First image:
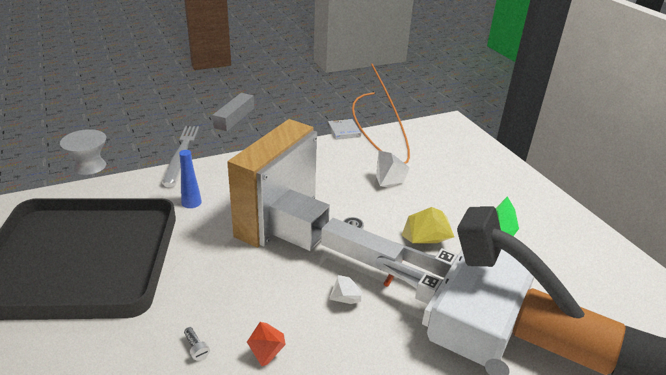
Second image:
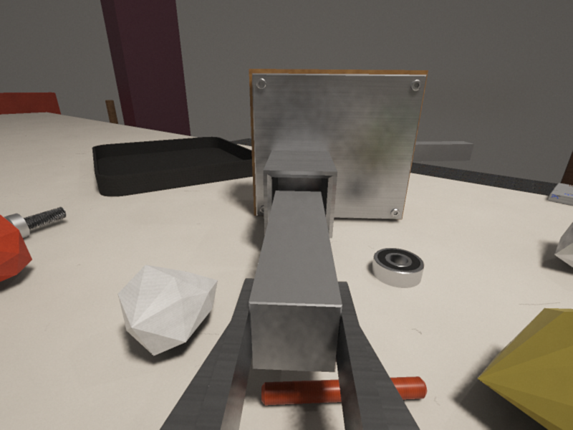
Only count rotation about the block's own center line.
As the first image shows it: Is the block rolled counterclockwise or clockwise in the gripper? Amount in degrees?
0°
